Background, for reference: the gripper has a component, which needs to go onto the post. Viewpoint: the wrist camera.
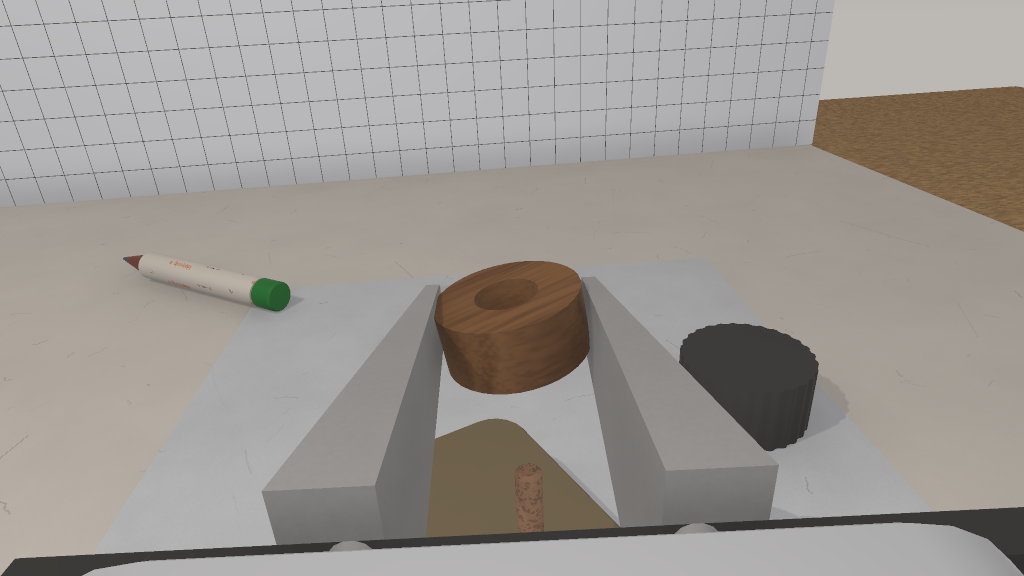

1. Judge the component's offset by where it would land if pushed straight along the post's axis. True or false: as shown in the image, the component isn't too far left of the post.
False

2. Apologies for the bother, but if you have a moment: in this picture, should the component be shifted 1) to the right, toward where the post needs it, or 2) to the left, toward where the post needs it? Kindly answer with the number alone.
1

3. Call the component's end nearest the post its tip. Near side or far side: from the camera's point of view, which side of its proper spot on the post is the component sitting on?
Far side

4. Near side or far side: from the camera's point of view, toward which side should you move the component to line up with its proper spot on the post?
Near side

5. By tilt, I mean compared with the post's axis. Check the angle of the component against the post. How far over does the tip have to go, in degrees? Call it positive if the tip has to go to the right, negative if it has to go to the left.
-9°
